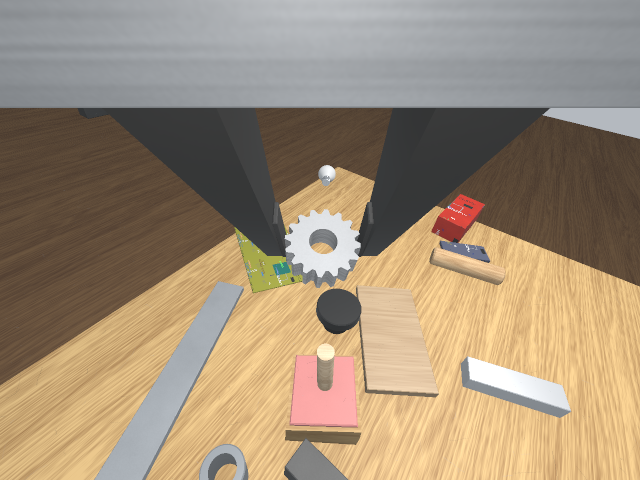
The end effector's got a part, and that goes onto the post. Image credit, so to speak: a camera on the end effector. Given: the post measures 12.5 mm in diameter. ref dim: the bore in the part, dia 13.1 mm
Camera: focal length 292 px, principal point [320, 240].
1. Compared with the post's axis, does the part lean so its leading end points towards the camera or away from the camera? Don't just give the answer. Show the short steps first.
If it were straight, the part would be seen about 46° from end-on
It's seen about 26° from end-on
Its rear end leans 46 - 26 = 20° towards the camera, so its leading end points away from the camera
Answer: Away
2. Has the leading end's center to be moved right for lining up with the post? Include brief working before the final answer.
Leading end at [321, 254], post at [325, 351]
Gap along the axis ≈ 92.2 mm
Pushed straight on, it lands at [320, 349]
Its miss has a component of 5.0 px left
Scale that way ≈ 1.43 px/mm
Offset = 5.0 / 1.43 = 3.5 mm
Answer: Yes
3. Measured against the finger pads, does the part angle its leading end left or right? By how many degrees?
4 degrees left
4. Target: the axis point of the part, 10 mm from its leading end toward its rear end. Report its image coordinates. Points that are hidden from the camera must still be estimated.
[322, 245]
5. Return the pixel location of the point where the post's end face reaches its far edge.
[325, 343]
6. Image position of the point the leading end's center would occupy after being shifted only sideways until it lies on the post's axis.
[328, 257]
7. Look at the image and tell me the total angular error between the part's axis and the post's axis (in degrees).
21
